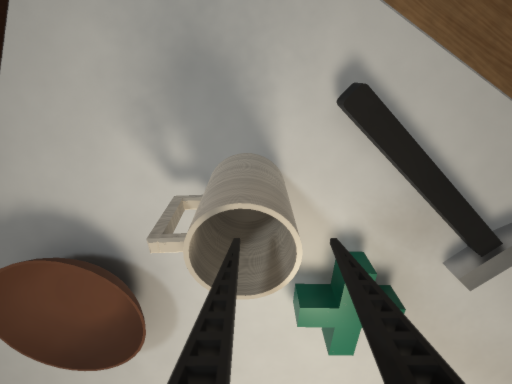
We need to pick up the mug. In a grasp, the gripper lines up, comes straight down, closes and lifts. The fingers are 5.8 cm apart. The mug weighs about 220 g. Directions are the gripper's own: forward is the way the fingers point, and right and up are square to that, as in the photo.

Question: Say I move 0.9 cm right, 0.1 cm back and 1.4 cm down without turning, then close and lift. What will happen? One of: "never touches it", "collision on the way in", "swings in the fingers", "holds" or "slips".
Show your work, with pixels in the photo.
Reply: Open fingertips: (253, 259) and (340, 259)
Their height above the table: 9.2 cm
Way in: clear.
The fingers overlap it by 0.8 cm from their tips.
Width at the pads: 0.4 cm
Once gripped, the pads press on it head-on.
Weight: about 220 g
Center of mass: (237, 212), 4.2 cm horizontally from the middle of where it's gripped
The pads can hold that.
Answer: holds

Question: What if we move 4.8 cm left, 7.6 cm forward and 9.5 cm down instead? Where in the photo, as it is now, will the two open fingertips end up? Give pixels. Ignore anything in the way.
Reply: (200, 272) and (255, 272)

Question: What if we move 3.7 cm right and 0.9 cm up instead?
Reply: (298, 228) and (390, 228)

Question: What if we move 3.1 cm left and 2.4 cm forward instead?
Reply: (199, 221) and (279, 221)

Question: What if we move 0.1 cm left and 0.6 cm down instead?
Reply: (238, 248) and (326, 248)
